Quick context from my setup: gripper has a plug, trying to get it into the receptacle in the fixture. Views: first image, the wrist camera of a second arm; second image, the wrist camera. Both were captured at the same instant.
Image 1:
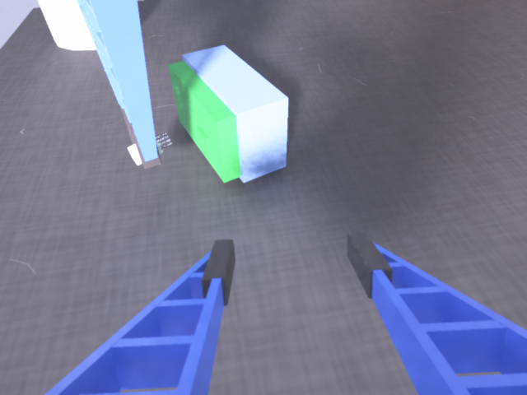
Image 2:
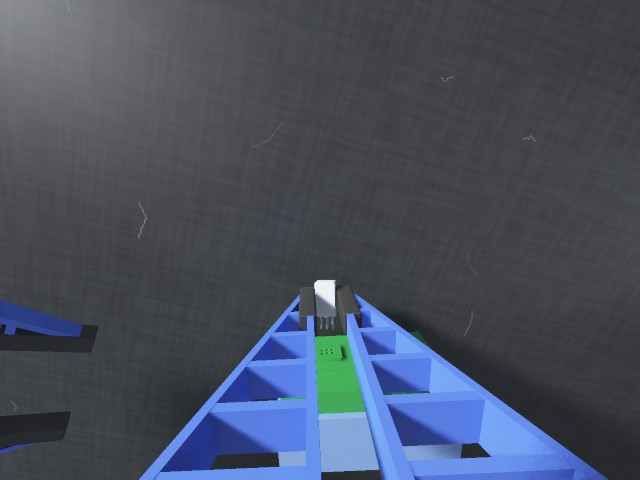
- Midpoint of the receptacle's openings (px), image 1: (202, 141)
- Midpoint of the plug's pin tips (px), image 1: (169, 138)
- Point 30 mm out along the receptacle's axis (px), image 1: (151, 157)
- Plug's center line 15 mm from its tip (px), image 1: (143, 151)
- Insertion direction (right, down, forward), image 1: [0.87, -0.35, 0.35]
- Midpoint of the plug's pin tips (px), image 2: (327, 327)
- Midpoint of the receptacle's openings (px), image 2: (327, 351)
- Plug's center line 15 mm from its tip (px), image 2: (325, 295)
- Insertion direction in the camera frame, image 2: [0.06, 0.96, 0.27]
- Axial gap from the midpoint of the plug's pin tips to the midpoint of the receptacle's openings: 0.0182 m
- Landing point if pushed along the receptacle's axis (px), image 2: (328, 362)
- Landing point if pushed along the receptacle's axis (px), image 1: (200, 128)
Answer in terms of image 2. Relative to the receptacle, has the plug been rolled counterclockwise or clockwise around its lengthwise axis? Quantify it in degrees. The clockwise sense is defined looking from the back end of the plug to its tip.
Hard to tell from this view: somewhere between 35 deg clockwise and 7 deg clockwise. I'd look again from closer, or from another side.
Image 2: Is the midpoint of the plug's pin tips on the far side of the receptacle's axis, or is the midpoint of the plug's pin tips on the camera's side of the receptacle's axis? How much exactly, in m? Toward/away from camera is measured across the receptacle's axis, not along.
0.0085 m to the camera's side
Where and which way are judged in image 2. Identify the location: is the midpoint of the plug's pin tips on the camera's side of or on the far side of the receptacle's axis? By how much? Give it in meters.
0.0085 m to the camera's side
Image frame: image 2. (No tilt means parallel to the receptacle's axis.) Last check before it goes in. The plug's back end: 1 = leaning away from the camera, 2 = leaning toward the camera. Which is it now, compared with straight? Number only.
1
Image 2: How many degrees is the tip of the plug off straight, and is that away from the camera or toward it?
11°, toward the camera
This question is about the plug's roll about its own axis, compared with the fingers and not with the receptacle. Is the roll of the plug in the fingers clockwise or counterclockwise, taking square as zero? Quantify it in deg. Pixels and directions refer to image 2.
Unclear from this view: somewhere between 22 deg clockwise and 6 deg counterclockwise. I'd look again from closer, or from another side.
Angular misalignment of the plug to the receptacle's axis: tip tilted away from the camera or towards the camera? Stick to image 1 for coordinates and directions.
Towards
